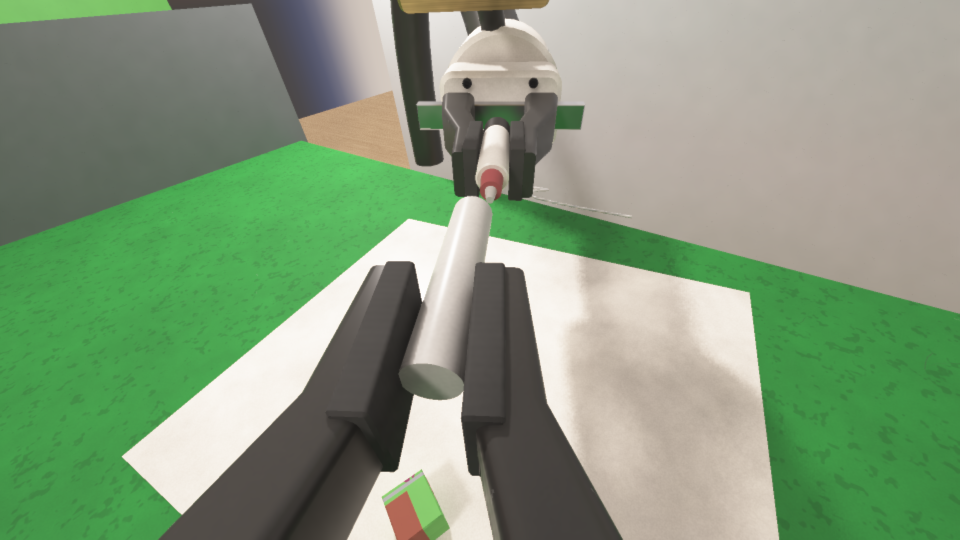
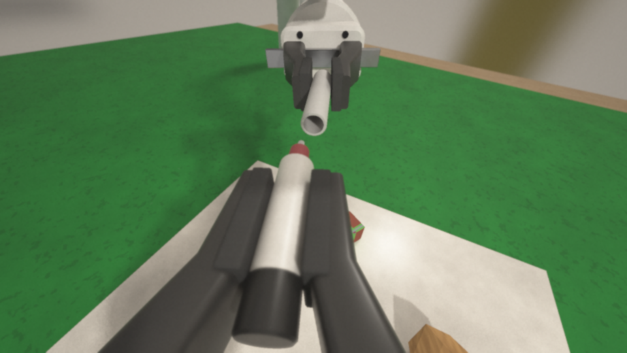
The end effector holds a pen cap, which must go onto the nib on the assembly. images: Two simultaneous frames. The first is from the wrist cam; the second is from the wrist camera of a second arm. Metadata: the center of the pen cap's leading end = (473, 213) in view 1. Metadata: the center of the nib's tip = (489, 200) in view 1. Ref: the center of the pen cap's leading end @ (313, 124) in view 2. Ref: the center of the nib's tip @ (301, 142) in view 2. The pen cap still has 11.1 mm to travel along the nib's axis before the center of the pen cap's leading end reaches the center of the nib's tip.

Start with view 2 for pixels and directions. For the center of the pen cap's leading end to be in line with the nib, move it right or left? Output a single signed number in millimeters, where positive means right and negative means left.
-3.8

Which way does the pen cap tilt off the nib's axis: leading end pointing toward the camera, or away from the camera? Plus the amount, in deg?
Away, 1.0 degrees

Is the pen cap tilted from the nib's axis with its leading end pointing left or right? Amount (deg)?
Left, 2.0 degrees

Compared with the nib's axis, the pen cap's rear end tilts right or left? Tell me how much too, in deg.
Right, 2.0 degrees

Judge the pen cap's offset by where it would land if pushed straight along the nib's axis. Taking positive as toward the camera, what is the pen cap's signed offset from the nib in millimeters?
+2.6 mm

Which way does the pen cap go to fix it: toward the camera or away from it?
Away from the camera, 2.6 mm.
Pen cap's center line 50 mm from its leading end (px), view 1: (436, 360)
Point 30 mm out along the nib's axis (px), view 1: (483, 260)
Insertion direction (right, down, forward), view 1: [0.07, -0.66, 0.75]
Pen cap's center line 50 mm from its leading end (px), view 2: (322, 81)
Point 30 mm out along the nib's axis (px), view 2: (307, 109)
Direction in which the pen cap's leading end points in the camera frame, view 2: [-0.09, 0.68, -0.72]
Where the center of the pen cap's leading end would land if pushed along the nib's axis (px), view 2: (311, 138)
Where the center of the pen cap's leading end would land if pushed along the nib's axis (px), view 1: (476, 194)
